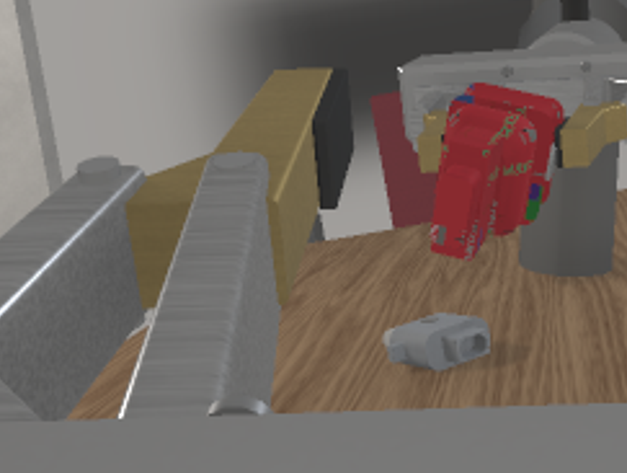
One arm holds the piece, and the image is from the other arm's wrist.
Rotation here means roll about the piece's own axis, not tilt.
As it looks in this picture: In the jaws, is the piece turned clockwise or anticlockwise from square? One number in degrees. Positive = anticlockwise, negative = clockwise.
-16
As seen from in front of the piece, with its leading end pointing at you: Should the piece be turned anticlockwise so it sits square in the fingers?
yes
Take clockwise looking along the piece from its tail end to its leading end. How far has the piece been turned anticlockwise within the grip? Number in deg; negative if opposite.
16
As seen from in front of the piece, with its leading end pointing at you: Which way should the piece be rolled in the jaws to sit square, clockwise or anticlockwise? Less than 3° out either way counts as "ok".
anticlockwise
